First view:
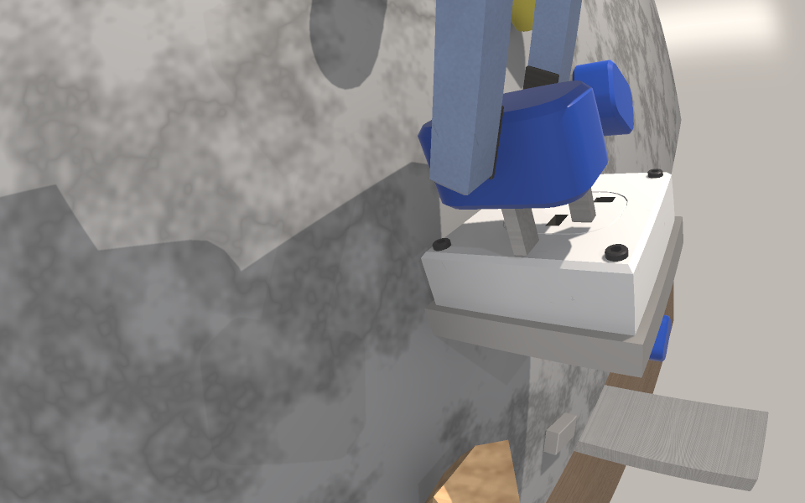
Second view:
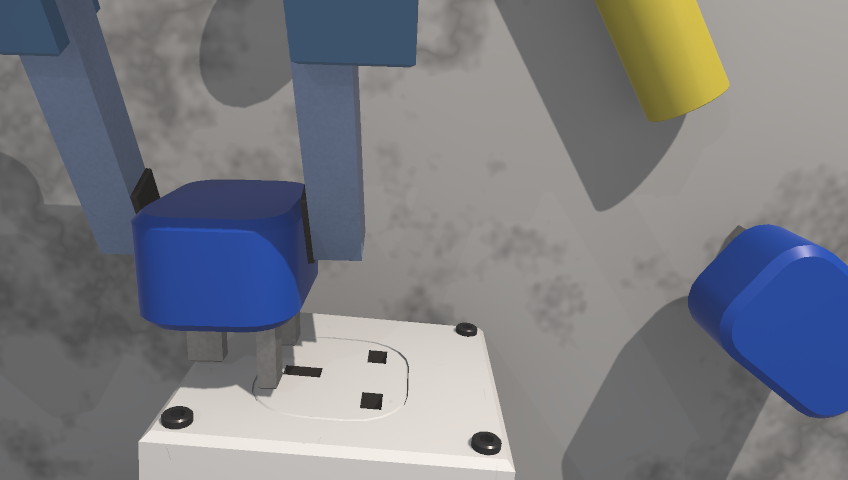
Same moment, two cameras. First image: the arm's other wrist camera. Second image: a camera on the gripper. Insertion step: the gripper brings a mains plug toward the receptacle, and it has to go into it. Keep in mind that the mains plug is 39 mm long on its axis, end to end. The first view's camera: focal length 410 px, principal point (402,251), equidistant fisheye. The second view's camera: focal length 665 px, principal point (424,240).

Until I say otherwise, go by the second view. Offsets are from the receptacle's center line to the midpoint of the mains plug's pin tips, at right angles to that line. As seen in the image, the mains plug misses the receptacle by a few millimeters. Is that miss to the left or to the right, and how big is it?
To the left, 21.9 mm
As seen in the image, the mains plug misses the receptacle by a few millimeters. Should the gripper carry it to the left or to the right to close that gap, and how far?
To the right, 21.9 mm
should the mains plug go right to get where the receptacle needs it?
yes
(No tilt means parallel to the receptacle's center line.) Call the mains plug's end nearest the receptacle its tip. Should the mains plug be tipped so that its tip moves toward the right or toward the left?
Its tip should move toward the left.
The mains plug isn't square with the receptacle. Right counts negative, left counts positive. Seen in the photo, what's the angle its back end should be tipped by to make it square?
-4°
